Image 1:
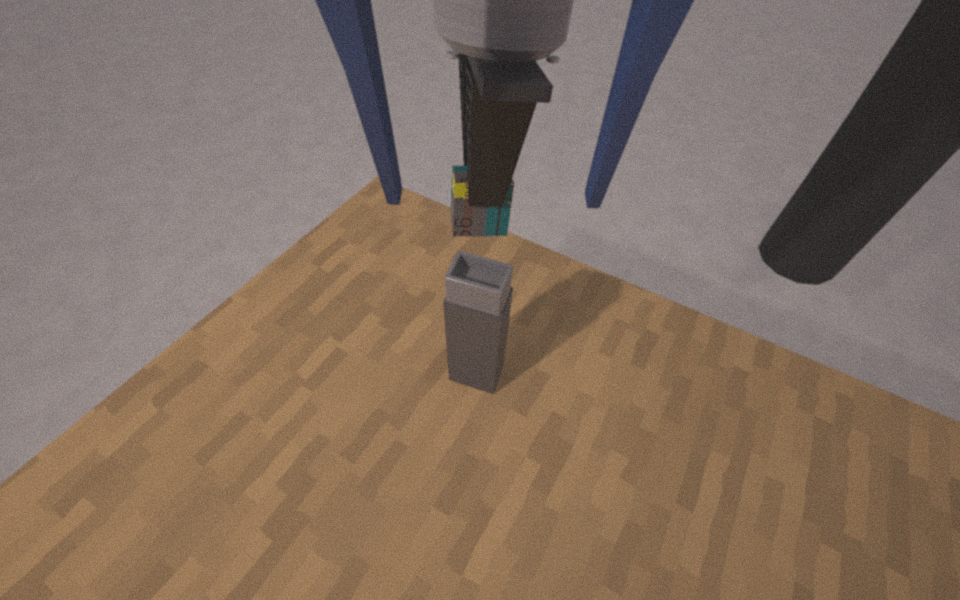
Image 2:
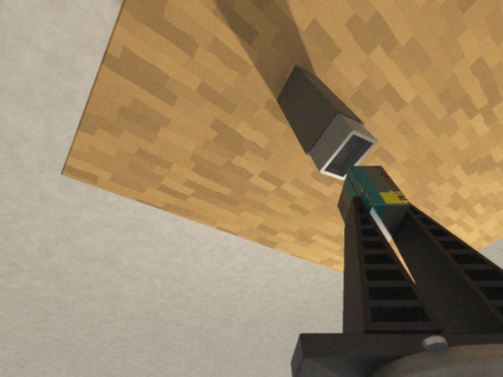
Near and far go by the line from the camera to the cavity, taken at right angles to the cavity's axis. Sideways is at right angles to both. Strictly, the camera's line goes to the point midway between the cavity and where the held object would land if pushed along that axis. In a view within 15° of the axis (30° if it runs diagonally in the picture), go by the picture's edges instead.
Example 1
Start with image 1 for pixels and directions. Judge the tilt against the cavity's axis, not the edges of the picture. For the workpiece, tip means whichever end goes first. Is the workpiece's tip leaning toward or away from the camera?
It's leaning toward the camera.
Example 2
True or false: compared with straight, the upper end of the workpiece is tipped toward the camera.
False
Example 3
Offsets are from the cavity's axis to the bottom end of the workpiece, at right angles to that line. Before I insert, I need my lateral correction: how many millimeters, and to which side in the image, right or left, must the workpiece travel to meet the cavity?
1.2 mm, right
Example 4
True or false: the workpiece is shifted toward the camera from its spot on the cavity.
False
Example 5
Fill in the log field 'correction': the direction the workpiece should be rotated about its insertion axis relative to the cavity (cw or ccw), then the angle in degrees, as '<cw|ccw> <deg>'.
cw 26
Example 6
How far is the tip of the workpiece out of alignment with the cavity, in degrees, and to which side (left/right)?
3 degrees, left
